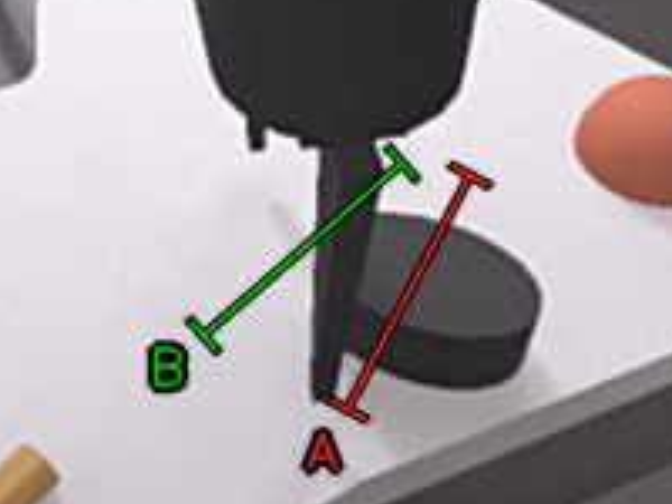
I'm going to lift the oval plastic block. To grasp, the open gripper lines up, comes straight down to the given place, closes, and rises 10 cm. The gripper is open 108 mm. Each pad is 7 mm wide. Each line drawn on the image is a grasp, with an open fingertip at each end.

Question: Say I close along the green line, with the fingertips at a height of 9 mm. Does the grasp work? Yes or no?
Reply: No
